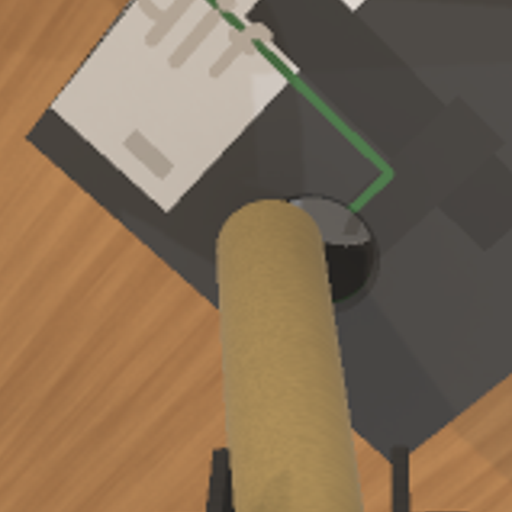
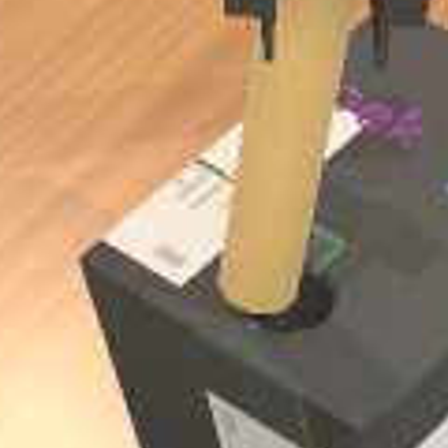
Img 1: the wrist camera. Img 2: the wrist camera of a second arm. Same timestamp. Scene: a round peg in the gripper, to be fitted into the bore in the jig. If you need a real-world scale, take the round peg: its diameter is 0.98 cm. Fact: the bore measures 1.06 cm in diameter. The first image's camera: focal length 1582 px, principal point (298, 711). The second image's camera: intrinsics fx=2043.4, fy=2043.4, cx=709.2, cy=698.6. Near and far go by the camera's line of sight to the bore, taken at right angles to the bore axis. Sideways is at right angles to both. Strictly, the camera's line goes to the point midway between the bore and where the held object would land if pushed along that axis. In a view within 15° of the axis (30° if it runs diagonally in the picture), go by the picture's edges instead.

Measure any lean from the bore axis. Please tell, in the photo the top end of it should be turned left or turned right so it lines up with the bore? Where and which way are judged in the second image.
left
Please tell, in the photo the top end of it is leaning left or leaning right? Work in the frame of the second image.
right
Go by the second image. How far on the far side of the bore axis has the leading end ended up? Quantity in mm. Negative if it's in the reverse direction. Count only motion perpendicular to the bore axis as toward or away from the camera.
1.6
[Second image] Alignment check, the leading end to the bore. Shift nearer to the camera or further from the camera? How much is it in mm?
Nearer, 1.6 mm
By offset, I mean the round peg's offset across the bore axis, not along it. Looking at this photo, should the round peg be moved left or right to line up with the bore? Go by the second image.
It should be moved right.
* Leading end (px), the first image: (269, 250)
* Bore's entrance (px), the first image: (315, 256)
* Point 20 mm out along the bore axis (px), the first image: (268, 371)
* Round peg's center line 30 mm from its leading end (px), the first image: (289, 438)
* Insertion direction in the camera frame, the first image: [0.20, -0.68, 0.70]
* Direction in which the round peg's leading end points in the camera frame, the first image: [-0.06, -0.70, 0.71]
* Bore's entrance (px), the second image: (291, 297)
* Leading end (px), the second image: (258, 284)
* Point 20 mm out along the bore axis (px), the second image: (268, 182)
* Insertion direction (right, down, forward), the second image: [-0.04, 0.52, 0.86]
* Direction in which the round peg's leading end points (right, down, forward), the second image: [-0.30, 0.52, 0.80]
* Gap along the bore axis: 1.6 mm
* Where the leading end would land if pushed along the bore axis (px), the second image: (260, 293)
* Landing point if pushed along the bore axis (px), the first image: (273, 241)
